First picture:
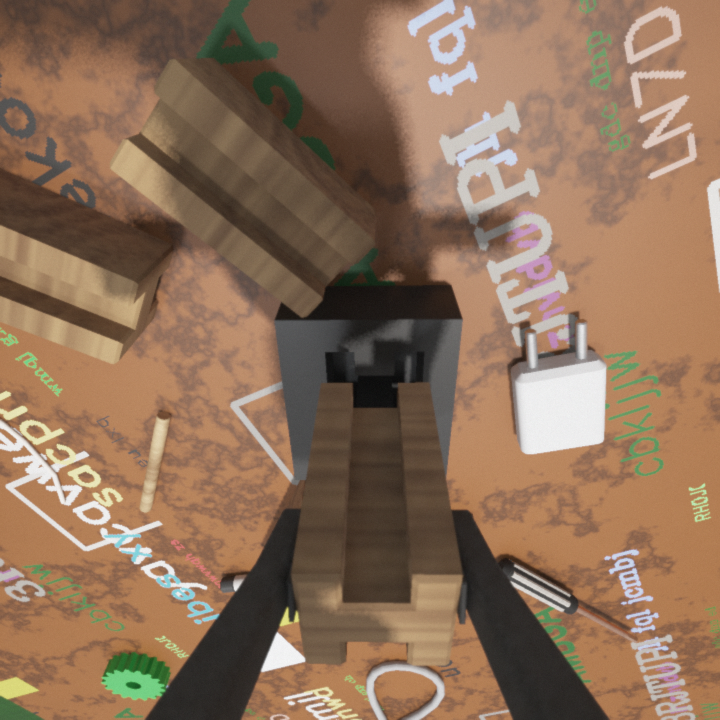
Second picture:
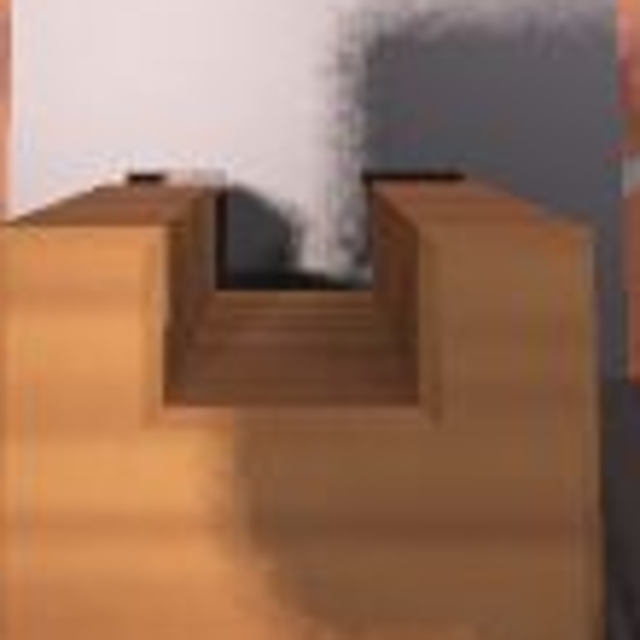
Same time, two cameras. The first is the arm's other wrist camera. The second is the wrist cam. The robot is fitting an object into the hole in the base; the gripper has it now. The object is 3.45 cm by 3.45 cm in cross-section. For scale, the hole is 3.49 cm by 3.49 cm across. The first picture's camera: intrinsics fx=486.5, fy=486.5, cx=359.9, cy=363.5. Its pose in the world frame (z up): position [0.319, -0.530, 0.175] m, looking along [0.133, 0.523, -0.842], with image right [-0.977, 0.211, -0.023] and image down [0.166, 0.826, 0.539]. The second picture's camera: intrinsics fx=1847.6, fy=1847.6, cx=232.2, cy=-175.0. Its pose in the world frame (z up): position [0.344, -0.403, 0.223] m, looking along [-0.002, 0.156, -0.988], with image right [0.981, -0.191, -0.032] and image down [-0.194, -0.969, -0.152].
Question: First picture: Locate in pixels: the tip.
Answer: [375, 422]
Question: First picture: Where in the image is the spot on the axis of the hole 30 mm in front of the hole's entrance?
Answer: [374, 447]
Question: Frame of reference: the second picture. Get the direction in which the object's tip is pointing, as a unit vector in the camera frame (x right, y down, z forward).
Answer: [0.03, 0.15, 0.99]
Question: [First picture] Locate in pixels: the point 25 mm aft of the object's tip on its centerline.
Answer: [375, 476]
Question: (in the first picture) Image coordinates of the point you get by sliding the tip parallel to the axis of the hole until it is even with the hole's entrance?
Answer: [375, 392]
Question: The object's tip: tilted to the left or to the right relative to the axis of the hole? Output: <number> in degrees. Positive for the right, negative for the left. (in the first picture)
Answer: 0
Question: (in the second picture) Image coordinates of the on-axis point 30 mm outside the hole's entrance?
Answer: [295, 390]
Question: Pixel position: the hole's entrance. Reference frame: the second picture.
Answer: [294, 346]
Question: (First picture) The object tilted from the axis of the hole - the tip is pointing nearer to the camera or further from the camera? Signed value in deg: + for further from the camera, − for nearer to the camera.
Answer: 0
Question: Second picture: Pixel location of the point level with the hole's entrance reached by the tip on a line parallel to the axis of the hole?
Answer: [293, 346]
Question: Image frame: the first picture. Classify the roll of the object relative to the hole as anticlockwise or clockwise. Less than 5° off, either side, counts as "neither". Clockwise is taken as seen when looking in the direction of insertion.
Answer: neither
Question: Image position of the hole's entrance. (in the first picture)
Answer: [374, 392]
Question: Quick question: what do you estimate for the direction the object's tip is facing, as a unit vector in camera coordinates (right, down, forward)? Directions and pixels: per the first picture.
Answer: [0.02, -0.54, 0.84]
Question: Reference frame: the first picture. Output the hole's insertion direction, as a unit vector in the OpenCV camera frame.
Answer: [0.02, -0.54, 0.84]
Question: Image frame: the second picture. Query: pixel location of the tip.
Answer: [293, 371]
